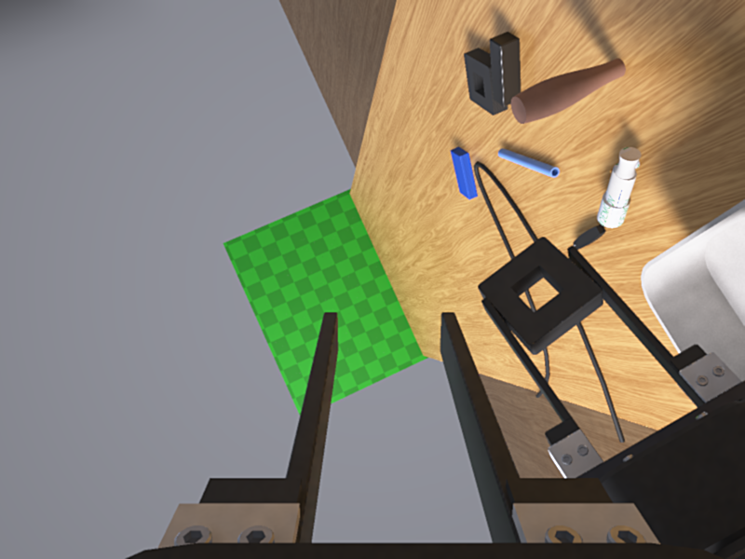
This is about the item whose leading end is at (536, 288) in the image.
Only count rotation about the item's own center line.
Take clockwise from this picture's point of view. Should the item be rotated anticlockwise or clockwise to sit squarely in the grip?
clockwise
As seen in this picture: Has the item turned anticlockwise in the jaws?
yes
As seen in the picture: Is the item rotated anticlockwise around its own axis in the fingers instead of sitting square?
yes
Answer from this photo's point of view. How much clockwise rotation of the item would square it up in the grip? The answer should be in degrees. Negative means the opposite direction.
6
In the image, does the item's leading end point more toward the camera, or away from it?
toward
